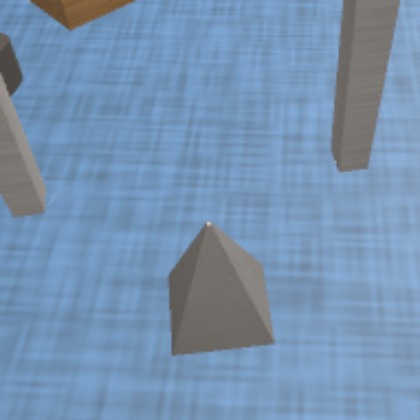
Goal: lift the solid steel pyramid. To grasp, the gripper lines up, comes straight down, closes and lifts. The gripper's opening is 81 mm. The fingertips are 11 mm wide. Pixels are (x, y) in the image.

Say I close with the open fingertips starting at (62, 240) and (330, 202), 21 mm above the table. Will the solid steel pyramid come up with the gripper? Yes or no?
No
